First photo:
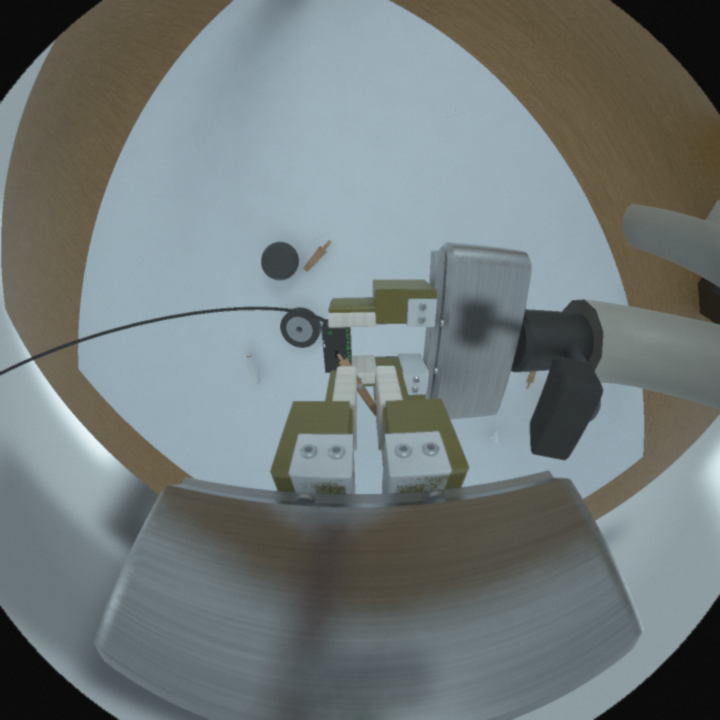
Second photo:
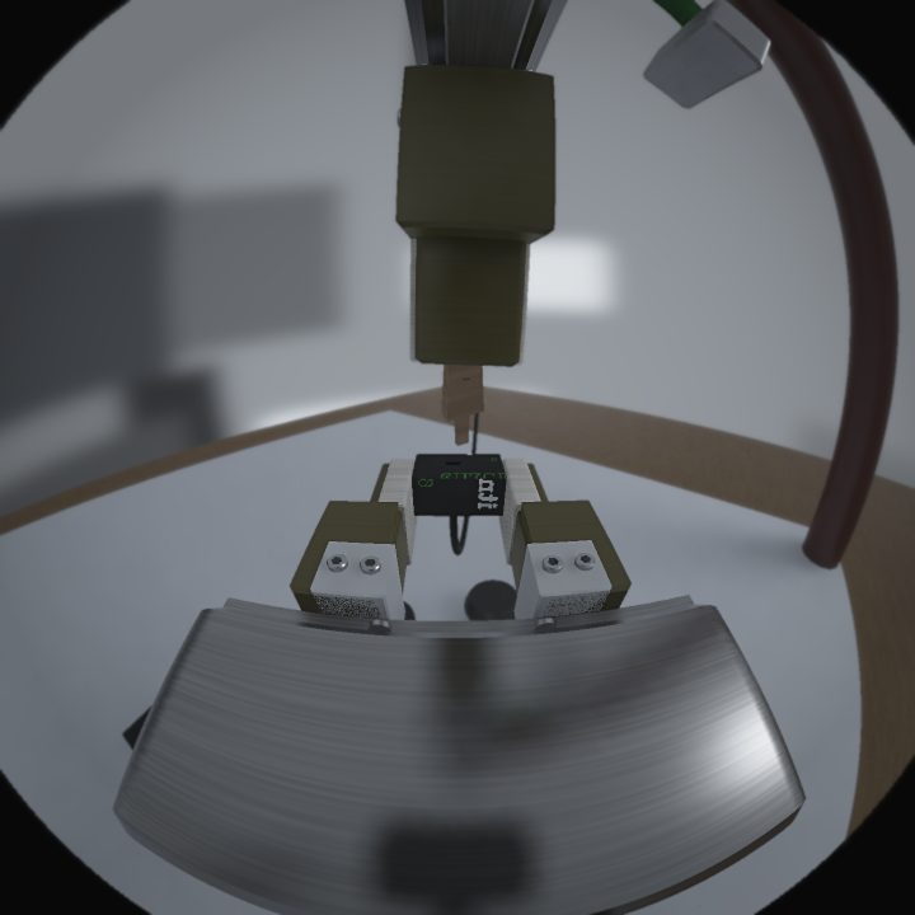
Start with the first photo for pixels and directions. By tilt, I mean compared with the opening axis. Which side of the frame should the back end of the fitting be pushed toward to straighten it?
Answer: Left

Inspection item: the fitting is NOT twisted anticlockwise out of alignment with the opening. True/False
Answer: False

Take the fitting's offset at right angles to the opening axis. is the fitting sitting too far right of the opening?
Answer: yes

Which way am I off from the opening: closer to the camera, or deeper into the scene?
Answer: Closer to the camera.

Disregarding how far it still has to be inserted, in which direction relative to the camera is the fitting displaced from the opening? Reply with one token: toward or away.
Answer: toward
